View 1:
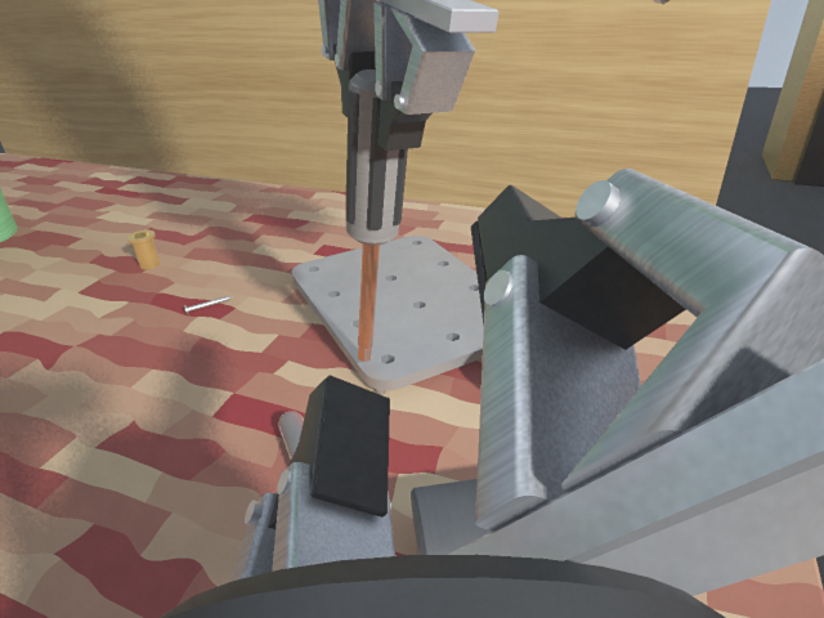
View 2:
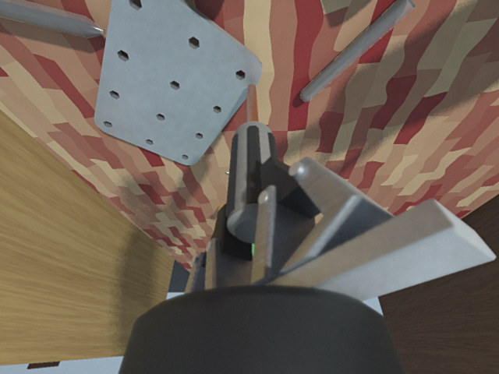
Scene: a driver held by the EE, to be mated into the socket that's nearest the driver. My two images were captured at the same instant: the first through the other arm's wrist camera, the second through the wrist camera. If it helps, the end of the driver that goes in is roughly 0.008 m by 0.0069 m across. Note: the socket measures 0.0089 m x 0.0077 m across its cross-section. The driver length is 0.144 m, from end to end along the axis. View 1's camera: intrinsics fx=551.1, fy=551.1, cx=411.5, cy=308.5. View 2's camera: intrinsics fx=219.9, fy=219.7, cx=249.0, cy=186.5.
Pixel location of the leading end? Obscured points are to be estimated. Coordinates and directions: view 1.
(364,357)
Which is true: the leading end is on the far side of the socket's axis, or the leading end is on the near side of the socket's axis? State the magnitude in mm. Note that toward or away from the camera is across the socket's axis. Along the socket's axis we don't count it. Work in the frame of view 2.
far side, 8.0 mm
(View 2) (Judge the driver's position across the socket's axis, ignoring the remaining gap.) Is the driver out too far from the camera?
Yes
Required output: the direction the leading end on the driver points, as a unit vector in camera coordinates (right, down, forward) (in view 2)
[-0.01, -0.71, 0.70]
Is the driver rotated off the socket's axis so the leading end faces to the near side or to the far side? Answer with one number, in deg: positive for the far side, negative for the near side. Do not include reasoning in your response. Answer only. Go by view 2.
+9
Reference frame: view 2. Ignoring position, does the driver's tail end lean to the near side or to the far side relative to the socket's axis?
near side
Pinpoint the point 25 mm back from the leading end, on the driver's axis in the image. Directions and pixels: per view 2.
(252,100)
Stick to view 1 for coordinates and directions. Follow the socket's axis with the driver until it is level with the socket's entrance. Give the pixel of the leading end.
(365,364)
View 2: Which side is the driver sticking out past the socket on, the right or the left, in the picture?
right
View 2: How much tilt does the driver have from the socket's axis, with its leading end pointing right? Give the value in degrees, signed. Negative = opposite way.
-1
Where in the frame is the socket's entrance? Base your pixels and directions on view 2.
(240,75)
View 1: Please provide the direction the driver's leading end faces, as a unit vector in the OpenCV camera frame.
[-0.10, 0.80, 0.60]
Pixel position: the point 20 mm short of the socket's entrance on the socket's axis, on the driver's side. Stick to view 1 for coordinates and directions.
(385,328)
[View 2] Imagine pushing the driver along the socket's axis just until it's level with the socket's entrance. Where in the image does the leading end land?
(251,85)
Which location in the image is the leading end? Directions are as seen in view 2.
(251,87)
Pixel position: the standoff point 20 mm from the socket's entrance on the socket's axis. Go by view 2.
(239,88)
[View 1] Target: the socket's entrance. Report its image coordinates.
(387,359)
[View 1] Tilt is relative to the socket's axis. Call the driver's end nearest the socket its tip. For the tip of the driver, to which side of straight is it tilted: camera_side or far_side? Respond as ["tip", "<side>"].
["tip", "far_side"]
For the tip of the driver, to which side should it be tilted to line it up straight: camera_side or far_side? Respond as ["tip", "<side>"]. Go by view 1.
["tip", "camera_side"]
